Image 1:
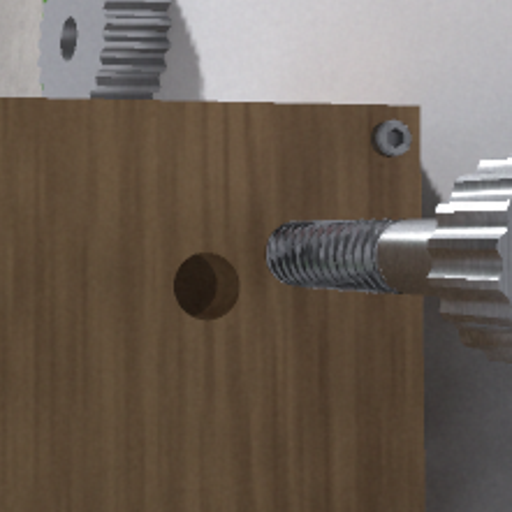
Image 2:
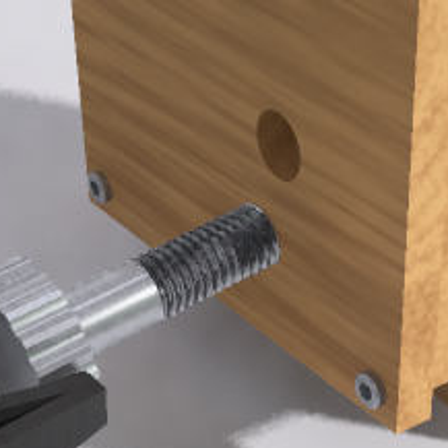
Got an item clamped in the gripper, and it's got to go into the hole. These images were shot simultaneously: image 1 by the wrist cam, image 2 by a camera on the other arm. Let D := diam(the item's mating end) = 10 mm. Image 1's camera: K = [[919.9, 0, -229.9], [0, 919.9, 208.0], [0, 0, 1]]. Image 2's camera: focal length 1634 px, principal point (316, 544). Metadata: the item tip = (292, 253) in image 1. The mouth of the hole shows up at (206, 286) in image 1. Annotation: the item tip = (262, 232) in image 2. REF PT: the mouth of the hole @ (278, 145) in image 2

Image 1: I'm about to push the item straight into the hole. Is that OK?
No. Tilt the item's back end 6 deg towards the camera, pivoting on its tip. Move the item 6 mm down in the image and 9 mm towards the camera. Then push it straight in.
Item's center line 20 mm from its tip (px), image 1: (402, 256)
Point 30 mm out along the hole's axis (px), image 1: (333, 298)
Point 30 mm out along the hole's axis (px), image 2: (104, 208)
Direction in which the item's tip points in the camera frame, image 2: [0.79, -0.47, 0.39]
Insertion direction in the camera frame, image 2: [0.79, -0.40, 0.46]
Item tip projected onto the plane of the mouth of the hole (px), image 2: (300, 218)
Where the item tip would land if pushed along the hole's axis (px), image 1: (265, 253)

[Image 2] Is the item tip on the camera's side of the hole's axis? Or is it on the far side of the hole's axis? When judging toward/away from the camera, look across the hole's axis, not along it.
Far side

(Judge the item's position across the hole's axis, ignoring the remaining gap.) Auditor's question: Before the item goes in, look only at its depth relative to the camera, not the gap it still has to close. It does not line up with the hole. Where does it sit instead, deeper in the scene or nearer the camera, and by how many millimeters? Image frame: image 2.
Deeper in the scene, 1 mm

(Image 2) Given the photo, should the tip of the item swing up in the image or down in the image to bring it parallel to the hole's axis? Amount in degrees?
5 deg down

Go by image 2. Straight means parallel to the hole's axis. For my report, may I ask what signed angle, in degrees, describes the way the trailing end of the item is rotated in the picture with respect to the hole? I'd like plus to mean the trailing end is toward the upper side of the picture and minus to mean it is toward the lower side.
-5°
